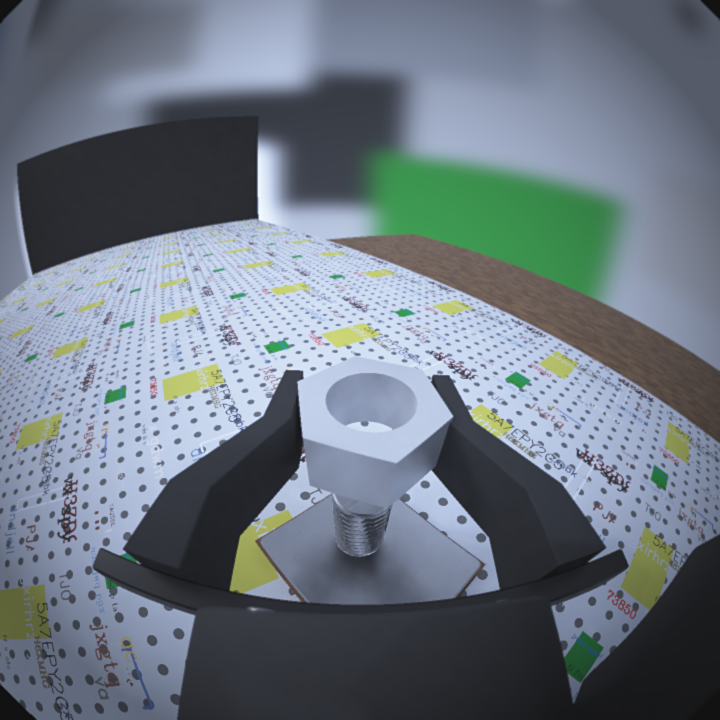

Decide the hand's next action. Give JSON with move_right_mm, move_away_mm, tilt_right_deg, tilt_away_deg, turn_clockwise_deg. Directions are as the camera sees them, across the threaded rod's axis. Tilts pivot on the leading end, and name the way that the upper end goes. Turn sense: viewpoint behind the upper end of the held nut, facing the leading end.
{"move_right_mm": 0.0, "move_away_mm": 0.0, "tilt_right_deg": 0, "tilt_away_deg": 0, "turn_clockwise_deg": 0}

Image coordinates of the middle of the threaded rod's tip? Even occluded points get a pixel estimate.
(363, 488)

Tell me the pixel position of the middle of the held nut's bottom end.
(367, 448)

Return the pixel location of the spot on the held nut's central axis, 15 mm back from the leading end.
(370, 413)

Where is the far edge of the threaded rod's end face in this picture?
(366, 466)

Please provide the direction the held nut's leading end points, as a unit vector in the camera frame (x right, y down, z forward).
[-0.04, 0.85, 0.52]

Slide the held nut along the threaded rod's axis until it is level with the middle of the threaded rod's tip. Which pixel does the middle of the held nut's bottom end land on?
(363, 488)

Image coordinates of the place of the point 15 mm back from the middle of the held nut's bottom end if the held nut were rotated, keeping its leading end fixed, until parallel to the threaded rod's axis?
(370, 414)
